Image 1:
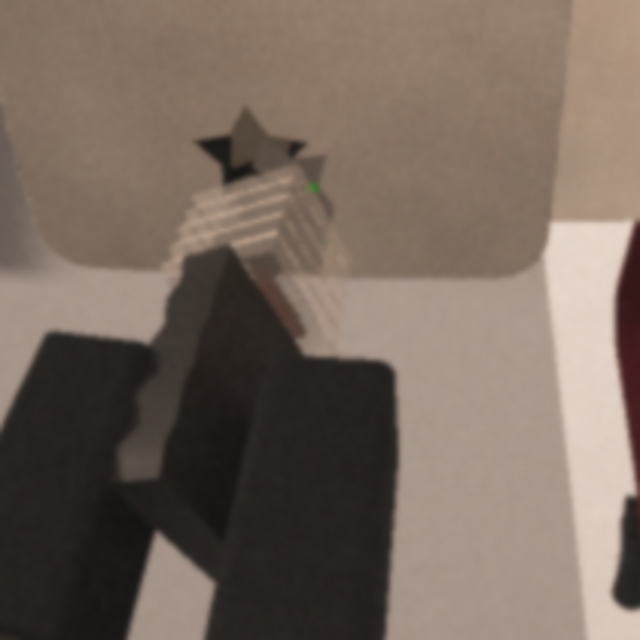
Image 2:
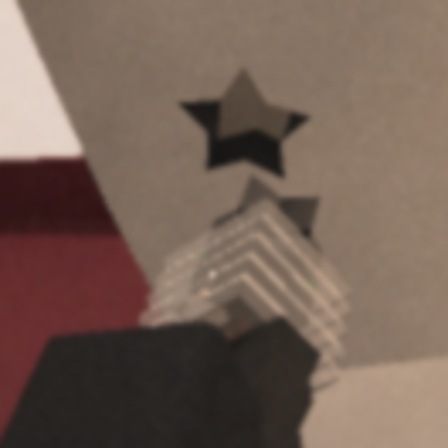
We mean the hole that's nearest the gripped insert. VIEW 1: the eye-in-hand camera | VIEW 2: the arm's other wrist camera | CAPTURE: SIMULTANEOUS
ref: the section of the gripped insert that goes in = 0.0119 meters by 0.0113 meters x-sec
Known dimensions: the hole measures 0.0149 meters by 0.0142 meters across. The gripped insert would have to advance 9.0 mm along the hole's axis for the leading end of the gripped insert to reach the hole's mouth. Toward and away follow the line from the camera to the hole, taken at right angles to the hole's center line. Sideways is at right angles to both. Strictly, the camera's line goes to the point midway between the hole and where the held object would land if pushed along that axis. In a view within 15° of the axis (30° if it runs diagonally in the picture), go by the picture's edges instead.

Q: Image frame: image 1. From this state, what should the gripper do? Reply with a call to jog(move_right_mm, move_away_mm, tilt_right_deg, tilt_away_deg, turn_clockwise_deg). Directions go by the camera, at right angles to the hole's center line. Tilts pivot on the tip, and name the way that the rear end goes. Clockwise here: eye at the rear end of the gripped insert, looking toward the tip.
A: jog(-5.0, 4.9, 2, -1, 22)
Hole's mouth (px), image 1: x=251, y=158
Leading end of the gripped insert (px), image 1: x=287, y=180
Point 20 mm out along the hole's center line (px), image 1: x=220, y=263
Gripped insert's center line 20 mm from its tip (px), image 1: x=252, y=301
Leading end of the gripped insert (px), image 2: x=274, y=221
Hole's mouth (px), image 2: x=244, y=128
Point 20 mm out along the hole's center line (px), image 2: x=201, y=248
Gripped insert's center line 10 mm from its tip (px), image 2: x=255, y=283
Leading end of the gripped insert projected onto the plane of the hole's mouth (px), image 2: x=288, y=170
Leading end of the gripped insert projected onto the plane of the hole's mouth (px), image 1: x=297, y=137
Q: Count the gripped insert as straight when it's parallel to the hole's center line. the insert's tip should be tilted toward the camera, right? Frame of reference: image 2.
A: yes
